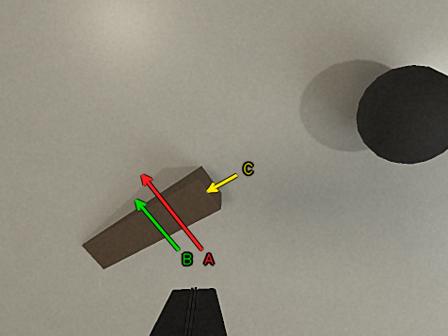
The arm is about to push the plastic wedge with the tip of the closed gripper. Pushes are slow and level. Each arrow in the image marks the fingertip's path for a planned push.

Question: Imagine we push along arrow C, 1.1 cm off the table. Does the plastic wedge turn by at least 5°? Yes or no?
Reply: No
